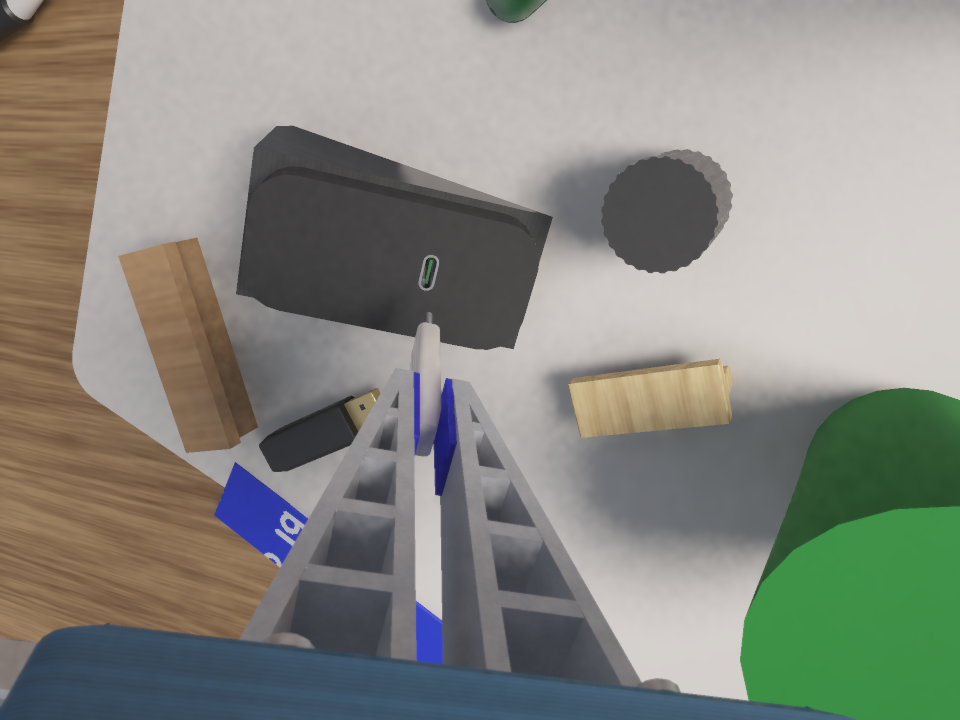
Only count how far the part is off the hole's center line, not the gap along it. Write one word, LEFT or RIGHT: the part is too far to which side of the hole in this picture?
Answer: LEFT
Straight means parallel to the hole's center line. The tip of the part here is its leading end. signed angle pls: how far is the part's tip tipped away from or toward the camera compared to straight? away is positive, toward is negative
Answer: -5°
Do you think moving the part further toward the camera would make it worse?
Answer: No
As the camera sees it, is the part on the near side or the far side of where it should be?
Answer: the far side
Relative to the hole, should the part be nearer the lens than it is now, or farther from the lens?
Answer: Nearer
